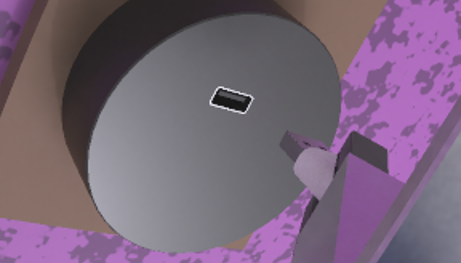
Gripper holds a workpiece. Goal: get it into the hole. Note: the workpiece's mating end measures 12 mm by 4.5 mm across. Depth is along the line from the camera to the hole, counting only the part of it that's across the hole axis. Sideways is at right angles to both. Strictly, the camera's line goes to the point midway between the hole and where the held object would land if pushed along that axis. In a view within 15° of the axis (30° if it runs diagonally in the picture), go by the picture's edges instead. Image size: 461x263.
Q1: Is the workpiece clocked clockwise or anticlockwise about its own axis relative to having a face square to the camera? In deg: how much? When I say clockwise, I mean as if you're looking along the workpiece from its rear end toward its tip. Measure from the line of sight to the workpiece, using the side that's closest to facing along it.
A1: anticlockwise, 23°
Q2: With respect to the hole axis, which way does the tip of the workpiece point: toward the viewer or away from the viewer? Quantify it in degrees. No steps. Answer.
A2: away, 8°
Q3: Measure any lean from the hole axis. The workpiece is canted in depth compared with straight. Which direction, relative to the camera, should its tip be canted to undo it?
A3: Toward the camera
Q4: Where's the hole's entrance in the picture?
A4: (231, 100)
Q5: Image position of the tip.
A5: (300, 143)
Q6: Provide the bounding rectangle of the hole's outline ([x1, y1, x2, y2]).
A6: [210, 87, 252, 112]
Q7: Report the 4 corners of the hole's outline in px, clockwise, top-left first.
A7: (218, 87), (252, 97), (244, 112), (210, 103)
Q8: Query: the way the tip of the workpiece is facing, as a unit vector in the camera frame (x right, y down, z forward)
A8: [-0.52, -0.39, 0.76]
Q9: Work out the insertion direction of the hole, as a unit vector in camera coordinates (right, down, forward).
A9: [-0.57, -0.47, 0.67]
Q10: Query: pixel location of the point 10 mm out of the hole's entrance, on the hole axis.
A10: (247, 118)
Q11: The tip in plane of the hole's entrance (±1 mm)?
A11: no
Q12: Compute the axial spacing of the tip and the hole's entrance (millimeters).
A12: 29.7 mm
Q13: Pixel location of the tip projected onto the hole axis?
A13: (282, 157)
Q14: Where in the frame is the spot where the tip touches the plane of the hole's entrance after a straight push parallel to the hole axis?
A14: (248, 87)
